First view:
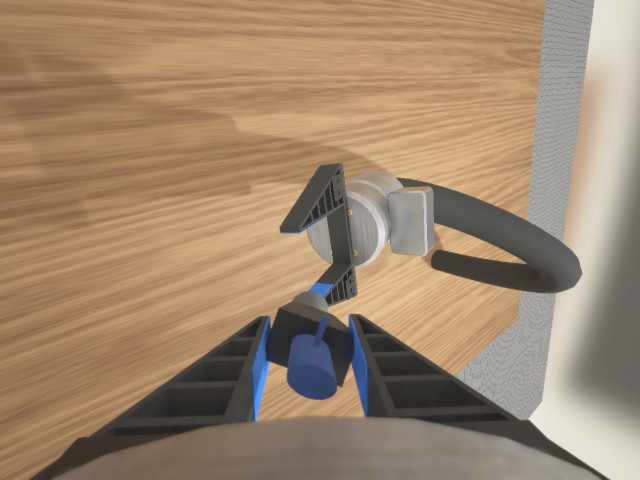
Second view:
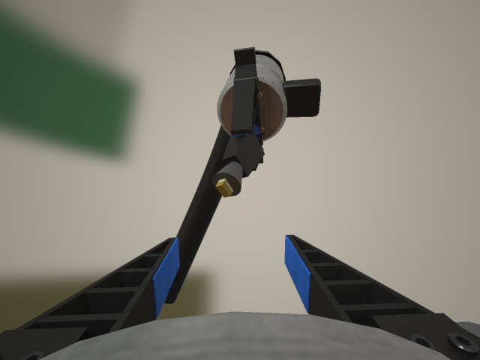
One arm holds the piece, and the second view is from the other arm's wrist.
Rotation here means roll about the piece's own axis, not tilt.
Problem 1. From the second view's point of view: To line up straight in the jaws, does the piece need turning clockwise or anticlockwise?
Clockwise

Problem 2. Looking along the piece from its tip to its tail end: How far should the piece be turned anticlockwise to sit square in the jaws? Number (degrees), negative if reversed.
-21

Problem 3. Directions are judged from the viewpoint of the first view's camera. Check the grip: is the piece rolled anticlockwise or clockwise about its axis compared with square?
Clockwise
